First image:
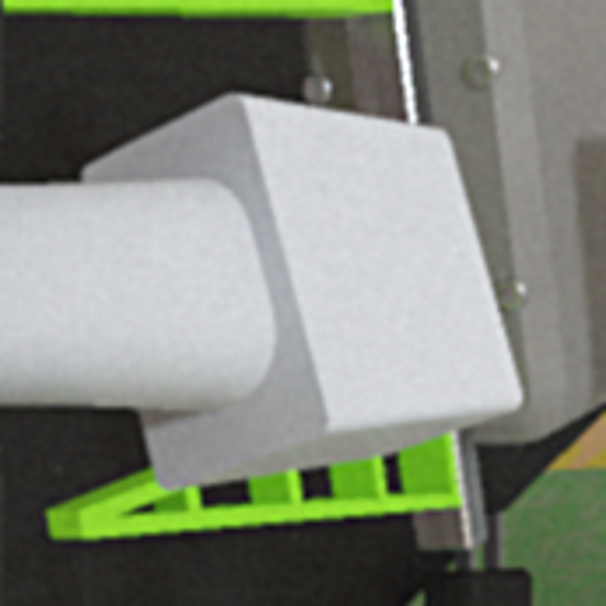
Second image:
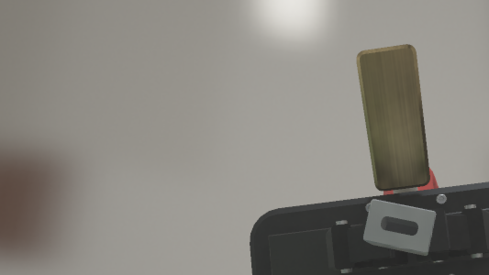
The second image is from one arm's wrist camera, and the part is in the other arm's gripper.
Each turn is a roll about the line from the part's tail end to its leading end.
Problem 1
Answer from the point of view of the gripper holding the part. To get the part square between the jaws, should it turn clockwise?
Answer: Yes
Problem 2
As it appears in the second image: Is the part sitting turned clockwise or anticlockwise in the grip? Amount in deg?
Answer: Clockwise, 19 deg
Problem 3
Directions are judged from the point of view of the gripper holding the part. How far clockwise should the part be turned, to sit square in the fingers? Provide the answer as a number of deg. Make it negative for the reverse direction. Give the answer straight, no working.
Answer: 19
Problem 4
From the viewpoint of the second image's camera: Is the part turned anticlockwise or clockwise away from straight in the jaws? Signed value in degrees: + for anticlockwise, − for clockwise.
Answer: -19
